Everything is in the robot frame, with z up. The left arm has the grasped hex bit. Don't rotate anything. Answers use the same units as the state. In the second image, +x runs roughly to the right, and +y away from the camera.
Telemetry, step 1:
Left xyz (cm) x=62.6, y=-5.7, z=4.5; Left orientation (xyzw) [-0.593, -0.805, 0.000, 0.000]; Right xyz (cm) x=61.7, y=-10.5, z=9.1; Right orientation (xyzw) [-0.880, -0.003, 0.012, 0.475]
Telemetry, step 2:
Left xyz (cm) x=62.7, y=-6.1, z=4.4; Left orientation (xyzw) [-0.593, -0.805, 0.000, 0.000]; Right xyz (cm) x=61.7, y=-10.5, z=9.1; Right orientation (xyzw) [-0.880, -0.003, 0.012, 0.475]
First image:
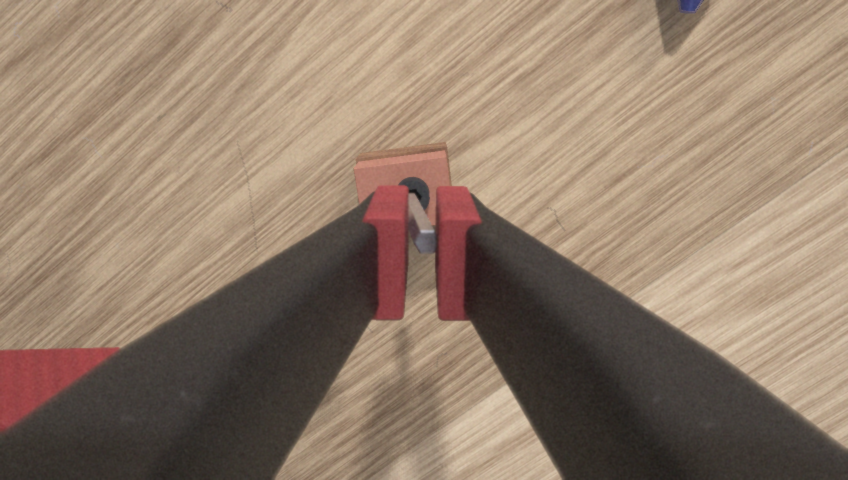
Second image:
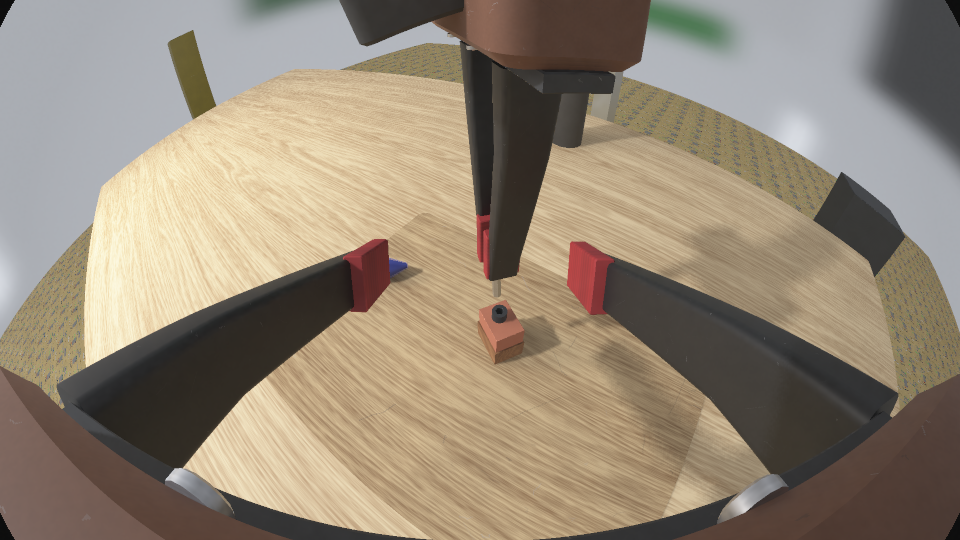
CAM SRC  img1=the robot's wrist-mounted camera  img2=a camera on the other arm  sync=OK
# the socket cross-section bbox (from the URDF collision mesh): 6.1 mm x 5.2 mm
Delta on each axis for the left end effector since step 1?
x=0.1, y=-0.4, z=-0.1
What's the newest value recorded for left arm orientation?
[-0.593, -0.805, 0.000, 0.000]
